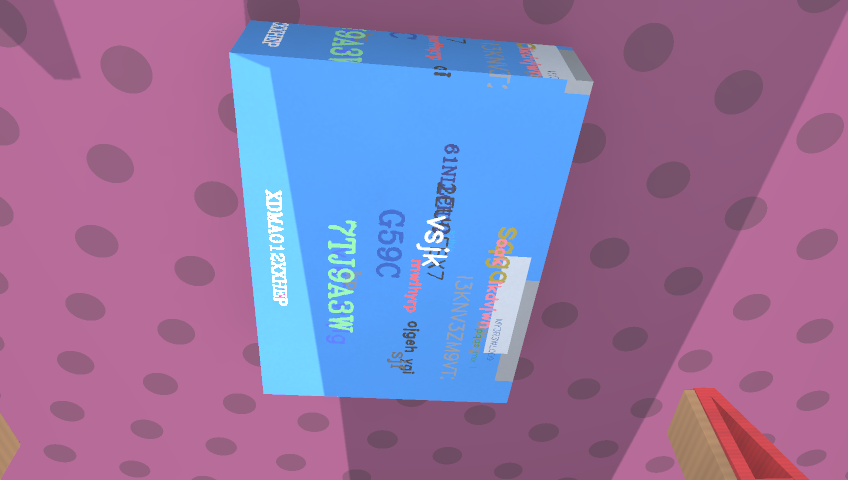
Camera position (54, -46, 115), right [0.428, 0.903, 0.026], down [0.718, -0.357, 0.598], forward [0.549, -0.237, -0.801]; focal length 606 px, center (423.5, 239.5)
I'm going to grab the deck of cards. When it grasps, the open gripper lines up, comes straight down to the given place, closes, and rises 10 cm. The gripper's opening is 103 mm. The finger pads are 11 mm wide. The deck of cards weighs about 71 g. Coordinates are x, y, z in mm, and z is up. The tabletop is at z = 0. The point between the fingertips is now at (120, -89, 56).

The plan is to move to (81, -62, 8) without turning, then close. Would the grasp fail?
Yes
